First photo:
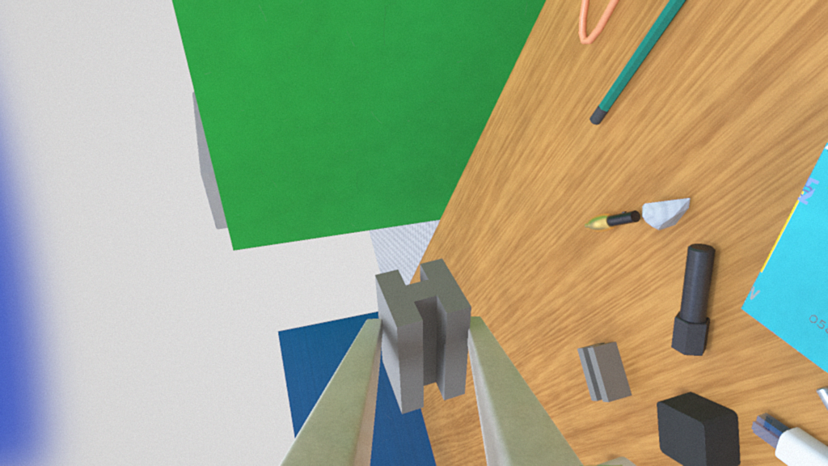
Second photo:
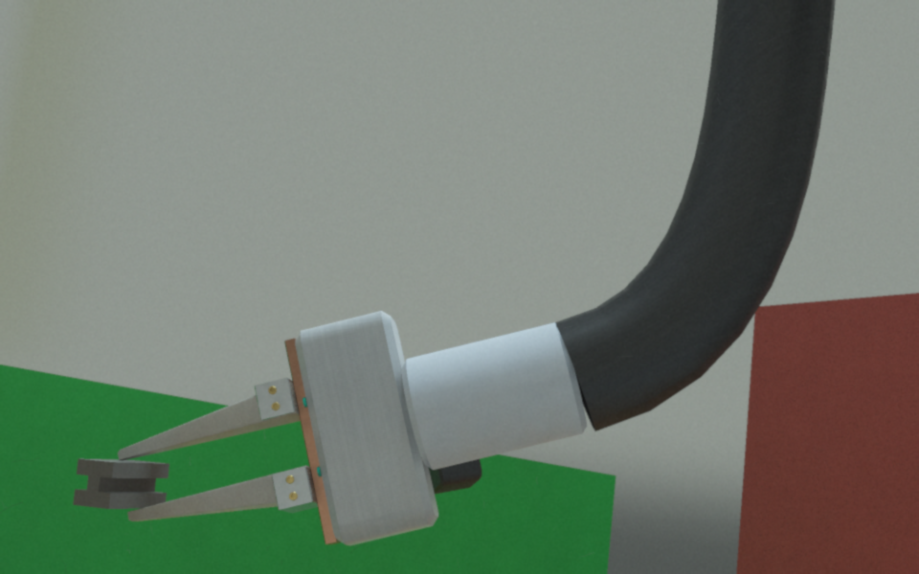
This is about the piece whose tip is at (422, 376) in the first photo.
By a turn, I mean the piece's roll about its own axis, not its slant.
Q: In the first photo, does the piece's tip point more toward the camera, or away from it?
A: Away
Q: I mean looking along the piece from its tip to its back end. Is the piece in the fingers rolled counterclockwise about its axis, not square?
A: No
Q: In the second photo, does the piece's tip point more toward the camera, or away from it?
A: Toward
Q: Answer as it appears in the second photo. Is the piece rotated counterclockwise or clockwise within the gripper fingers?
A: Clockwise
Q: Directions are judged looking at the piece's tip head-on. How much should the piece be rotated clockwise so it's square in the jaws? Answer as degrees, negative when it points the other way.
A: -19
